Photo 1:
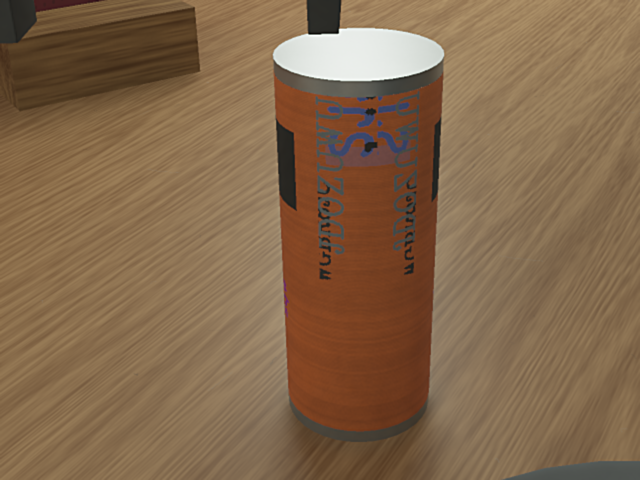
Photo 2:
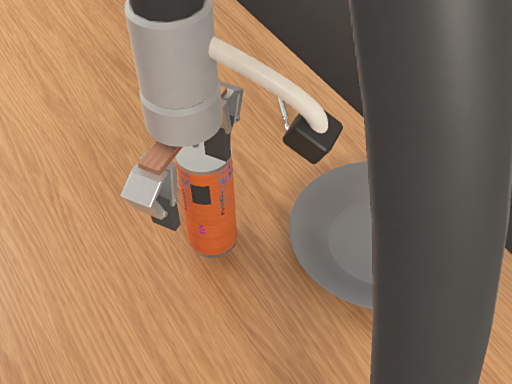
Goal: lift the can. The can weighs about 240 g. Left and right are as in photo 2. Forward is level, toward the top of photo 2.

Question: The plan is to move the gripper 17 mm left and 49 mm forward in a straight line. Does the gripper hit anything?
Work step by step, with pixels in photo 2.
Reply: Path of the gripper's tip: (193, 187) to (178, 147)
Height above the table: 150 mm to 150 mm
Nothing is in the way.
Answer: No
